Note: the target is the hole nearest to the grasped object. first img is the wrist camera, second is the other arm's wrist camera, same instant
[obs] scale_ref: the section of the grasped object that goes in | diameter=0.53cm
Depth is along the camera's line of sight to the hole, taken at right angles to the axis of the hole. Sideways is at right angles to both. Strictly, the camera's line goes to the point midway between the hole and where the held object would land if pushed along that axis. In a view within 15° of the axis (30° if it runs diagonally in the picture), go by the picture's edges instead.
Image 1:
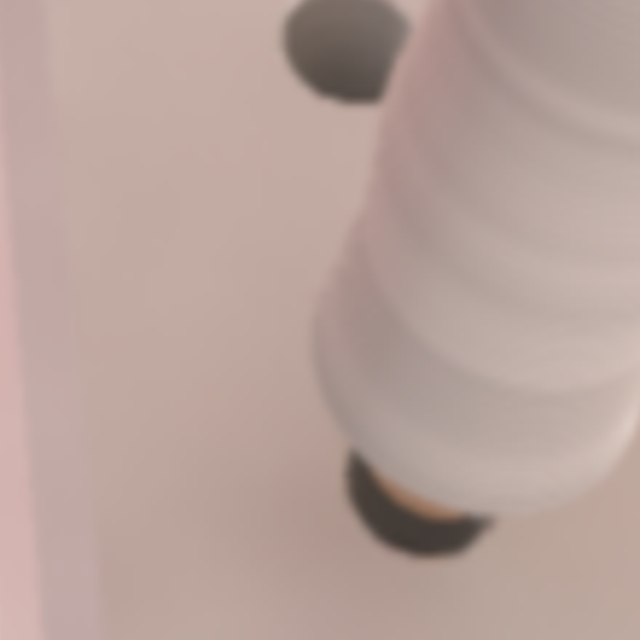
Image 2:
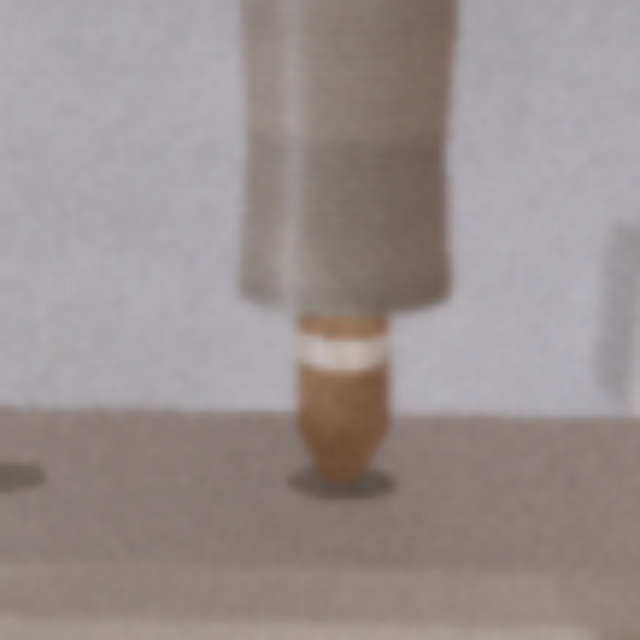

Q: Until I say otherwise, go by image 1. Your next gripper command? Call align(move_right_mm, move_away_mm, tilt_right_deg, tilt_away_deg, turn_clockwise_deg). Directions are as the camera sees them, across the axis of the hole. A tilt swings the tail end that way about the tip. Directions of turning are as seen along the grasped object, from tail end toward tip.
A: align(-0.1, 0.1, 0, 0, 0)
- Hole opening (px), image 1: (420, 482)
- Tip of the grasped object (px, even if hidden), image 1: (421, 484)
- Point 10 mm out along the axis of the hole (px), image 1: (467, 370)
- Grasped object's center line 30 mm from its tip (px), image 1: (581, 102)
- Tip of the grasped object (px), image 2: (341, 478)
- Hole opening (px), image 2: (343, 481)
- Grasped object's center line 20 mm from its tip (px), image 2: (346, 134)
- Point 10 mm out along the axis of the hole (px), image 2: (346, 311)
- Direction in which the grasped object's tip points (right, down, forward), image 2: [-0.01, 0.99, 0.16]
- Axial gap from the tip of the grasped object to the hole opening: 0.2 mm
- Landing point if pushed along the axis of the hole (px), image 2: (341, 481)
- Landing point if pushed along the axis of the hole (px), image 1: (421, 486)
